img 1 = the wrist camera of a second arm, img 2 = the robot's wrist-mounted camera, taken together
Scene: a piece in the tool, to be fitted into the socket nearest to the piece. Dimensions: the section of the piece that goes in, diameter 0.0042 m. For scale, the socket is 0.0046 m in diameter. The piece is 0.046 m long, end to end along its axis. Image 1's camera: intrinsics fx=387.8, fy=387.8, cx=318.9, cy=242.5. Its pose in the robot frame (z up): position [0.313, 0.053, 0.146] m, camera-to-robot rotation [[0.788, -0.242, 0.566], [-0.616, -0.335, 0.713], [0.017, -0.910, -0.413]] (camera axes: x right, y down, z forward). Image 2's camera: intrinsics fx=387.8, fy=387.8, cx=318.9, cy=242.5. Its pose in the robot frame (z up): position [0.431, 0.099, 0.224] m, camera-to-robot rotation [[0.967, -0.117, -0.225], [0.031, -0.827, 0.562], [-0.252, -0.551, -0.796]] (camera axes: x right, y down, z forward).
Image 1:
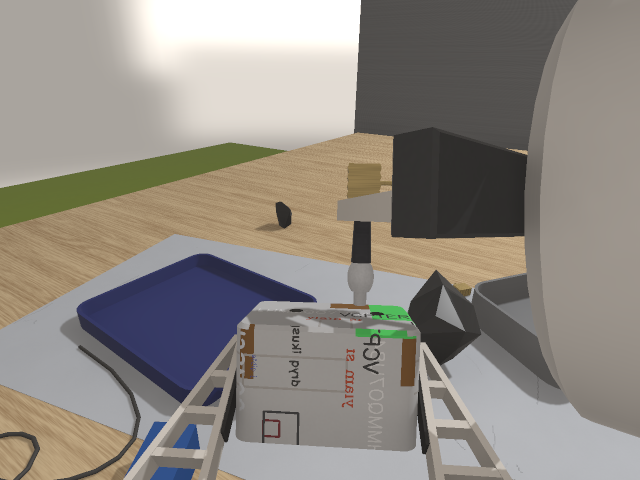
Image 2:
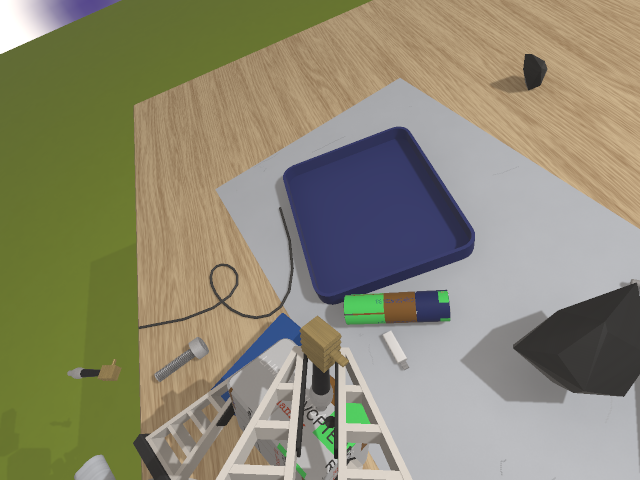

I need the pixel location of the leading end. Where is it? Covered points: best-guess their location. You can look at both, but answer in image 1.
(359, 304)

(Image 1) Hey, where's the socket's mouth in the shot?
(376, 313)

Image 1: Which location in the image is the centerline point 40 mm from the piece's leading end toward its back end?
(363, 182)

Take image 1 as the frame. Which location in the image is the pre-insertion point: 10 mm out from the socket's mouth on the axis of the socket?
(378, 283)

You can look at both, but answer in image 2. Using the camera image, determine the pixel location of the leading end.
(321, 406)

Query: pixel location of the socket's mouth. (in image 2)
(330, 421)

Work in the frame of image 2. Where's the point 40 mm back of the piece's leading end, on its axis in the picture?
(320, 342)

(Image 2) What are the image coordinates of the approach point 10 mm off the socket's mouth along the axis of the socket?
(331, 408)

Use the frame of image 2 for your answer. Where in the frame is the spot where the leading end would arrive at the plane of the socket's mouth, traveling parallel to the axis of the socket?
(321, 409)

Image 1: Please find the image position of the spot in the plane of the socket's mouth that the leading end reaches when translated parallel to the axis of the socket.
(359, 312)

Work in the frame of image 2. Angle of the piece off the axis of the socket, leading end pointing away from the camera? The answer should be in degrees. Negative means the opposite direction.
0

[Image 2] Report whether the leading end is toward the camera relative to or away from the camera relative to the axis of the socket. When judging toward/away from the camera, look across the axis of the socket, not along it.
away

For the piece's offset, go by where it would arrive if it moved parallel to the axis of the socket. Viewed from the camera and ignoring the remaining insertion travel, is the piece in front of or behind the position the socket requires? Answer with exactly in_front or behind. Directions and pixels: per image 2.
behind

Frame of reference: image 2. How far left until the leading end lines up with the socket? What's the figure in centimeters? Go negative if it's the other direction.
-0.4

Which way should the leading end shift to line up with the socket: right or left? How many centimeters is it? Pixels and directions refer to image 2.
right, 0.4 cm
